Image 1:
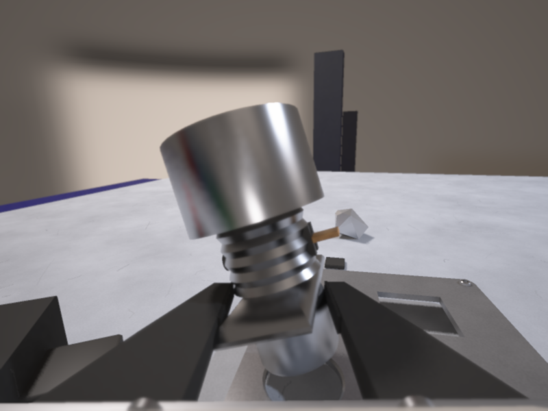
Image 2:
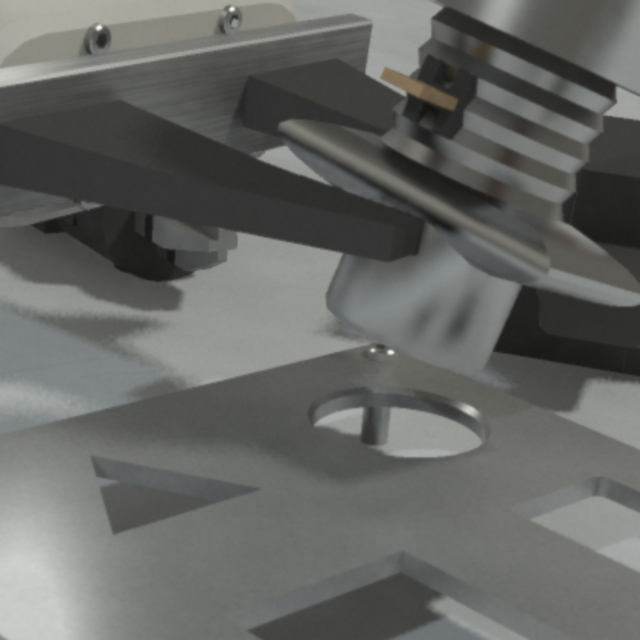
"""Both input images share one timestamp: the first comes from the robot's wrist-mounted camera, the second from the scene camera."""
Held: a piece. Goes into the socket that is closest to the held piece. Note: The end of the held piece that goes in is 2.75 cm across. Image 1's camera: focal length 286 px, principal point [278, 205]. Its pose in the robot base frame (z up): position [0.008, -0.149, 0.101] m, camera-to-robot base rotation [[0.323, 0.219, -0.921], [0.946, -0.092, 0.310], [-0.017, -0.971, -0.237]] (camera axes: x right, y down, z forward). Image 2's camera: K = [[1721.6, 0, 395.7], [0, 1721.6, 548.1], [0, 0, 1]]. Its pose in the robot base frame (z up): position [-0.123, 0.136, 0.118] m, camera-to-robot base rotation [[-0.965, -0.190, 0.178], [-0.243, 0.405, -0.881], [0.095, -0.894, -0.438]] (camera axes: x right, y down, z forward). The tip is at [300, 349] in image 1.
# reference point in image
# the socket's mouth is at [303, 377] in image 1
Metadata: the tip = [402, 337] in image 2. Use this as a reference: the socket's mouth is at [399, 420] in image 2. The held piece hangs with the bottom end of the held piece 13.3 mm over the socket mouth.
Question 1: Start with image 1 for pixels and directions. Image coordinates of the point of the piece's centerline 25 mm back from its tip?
[278, 280]
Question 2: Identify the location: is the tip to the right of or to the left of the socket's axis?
Left
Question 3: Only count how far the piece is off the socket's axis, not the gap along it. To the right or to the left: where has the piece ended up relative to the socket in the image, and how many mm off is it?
To the left, 1.0 mm
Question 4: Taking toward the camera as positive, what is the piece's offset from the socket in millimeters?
1.8 mm
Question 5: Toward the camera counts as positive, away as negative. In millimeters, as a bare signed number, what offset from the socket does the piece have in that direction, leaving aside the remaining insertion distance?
1.8
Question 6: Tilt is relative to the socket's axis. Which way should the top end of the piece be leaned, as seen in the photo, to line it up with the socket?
Right
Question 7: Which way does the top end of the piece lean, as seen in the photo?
Left
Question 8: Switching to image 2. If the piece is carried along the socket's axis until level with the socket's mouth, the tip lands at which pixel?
[394, 415]
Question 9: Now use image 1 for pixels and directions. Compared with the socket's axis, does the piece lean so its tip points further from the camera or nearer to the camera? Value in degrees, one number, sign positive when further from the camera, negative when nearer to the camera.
-10
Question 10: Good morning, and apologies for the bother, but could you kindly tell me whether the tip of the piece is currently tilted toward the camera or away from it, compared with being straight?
Toward
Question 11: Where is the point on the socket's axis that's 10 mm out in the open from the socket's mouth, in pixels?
[303, 353]
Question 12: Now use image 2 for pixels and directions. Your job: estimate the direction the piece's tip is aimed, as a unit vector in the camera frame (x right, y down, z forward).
[-0.40, 0.88, 0.27]
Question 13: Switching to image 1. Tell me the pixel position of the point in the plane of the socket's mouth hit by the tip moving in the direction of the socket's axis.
[300, 381]
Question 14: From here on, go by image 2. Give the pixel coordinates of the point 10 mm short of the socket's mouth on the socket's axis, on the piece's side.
[405, 361]
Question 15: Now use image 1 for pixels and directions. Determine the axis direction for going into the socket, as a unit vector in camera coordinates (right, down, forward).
[0.02, 0.97, 0.24]
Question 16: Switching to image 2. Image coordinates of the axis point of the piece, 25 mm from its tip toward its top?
[467, 189]
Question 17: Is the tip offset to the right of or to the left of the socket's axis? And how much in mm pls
0.9 mm left
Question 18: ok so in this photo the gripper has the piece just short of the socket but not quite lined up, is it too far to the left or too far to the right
too far to the left
